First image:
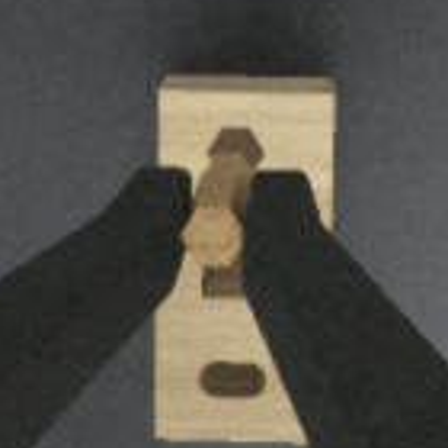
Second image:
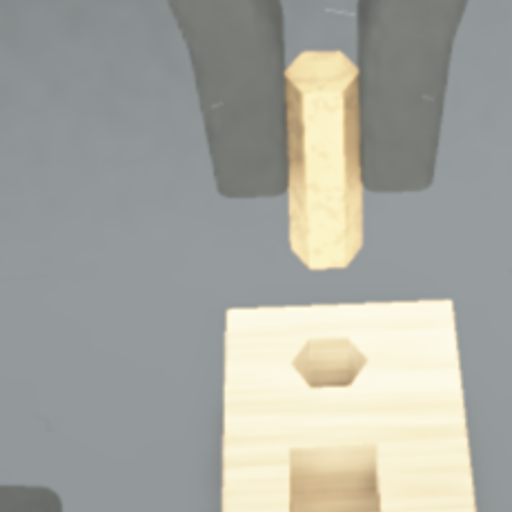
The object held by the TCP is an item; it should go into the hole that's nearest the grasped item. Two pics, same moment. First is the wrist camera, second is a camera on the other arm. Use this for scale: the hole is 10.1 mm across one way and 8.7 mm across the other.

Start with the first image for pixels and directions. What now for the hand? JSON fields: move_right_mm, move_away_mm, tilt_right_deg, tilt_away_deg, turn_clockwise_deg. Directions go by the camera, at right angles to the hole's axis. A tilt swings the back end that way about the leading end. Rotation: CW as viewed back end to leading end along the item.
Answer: {"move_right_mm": 0.2, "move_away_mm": 1.3, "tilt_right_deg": 0, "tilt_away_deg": 0, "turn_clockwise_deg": 0}
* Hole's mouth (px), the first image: (235, 153)
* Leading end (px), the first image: (228, 177)
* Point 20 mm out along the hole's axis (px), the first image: (227, 188)
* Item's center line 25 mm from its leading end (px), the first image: (214, 231)
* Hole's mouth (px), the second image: (329, 362)
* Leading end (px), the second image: (326, 246)
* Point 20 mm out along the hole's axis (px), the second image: (326, 247)
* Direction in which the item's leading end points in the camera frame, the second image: [-0.01, 0.80, 0.60]
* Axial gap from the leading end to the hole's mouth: 18.9 mm
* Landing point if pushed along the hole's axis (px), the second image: (329, 354)
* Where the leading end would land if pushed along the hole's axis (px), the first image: (236, 145)
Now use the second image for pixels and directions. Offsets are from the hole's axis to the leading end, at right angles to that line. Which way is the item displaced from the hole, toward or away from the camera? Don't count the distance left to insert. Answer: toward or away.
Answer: away
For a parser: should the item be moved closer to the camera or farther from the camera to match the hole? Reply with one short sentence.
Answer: It should be moved closer to the camera.
